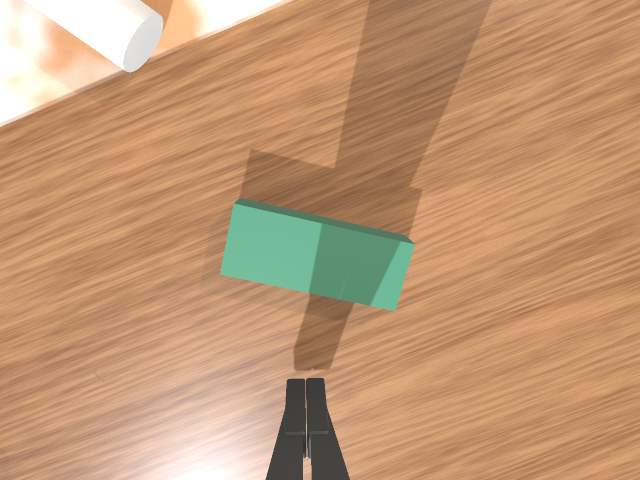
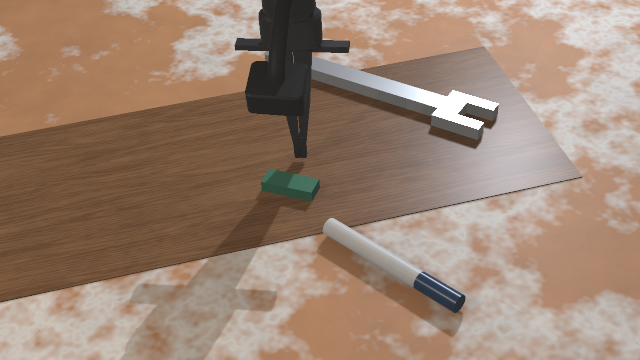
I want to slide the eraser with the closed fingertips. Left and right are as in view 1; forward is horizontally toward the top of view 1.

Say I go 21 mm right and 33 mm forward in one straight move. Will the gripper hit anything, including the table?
Yes.
